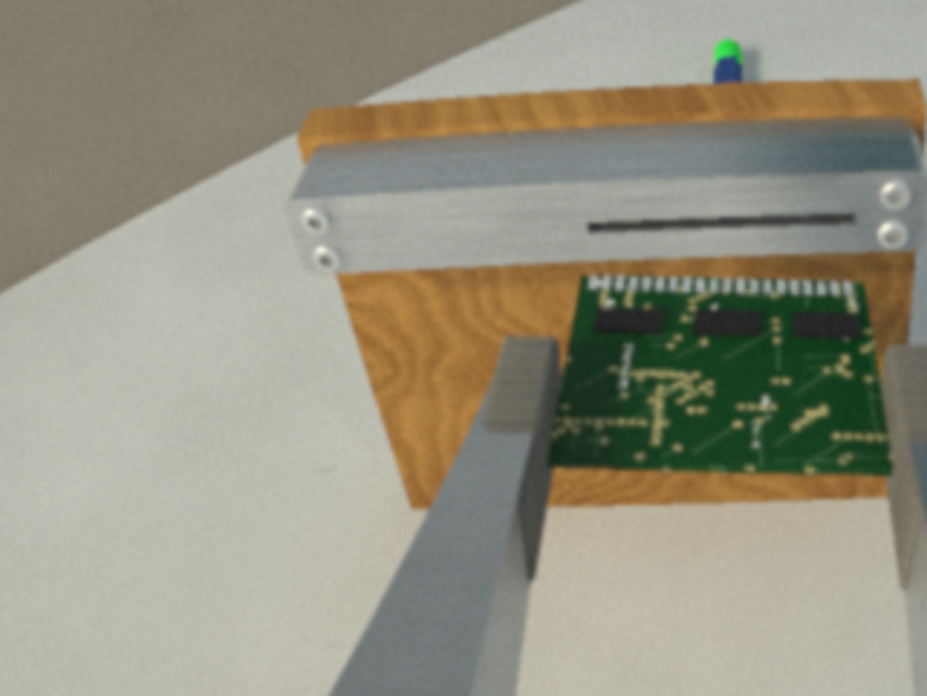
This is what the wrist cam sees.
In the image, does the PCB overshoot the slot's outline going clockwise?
Yes.

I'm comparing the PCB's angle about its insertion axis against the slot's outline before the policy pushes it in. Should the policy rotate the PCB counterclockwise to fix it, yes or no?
Yes.

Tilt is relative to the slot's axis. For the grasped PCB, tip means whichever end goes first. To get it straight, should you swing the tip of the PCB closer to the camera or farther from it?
closer

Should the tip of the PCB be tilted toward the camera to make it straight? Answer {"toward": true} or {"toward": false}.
{"toward": true}
